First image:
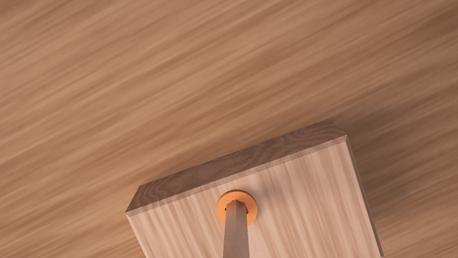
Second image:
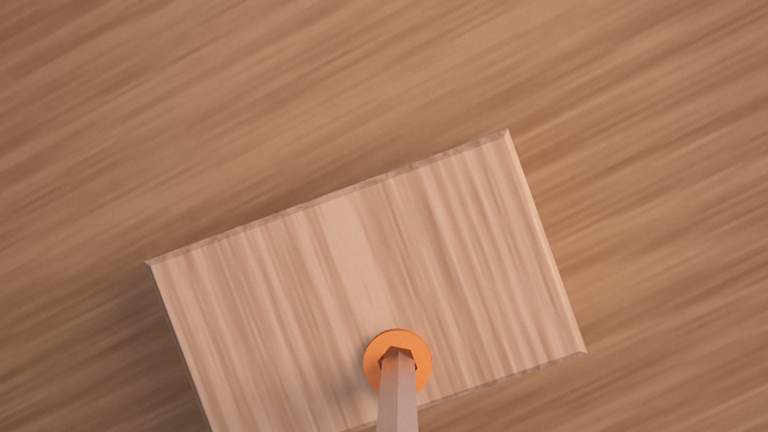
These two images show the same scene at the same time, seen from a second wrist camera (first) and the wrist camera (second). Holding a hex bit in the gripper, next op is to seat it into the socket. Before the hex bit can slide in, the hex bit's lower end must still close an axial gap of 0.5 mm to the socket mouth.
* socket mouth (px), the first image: [236, 210]
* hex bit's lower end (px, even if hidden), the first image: [236, 209]
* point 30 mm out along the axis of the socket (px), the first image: [239, 248]
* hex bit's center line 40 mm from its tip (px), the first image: [236, 253]
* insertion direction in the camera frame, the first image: [-0.01, -0.25, 0.97]
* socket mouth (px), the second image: [397, 364]
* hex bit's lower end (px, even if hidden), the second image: [398, 368]
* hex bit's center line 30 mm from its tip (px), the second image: [397, 420]
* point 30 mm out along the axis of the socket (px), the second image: [392, 404]
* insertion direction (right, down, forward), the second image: [0.06, -0.06, 1.00]
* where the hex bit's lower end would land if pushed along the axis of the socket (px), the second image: [398, 367]
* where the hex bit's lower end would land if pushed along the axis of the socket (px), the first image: [236, 208]
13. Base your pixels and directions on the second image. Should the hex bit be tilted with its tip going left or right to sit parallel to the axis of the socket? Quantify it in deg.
right, 2°
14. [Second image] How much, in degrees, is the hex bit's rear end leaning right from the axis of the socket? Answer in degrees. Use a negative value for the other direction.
2
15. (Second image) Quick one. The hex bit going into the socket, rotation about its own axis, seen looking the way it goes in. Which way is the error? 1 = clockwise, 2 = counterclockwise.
1
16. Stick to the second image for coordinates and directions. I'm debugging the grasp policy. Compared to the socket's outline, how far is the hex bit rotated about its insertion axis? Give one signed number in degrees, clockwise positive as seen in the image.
20°
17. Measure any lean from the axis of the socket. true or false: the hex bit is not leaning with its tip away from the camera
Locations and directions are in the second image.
true
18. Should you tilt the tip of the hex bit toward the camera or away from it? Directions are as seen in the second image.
away
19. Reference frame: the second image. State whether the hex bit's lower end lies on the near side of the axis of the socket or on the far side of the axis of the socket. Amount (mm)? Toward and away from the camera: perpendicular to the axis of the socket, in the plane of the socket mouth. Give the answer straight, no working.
far side, 0.8 mm
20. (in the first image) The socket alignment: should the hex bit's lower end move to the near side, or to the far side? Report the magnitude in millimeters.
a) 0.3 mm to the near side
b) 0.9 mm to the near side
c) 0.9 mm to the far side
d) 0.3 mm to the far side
c
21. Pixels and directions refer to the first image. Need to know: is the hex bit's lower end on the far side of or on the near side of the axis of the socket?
near side
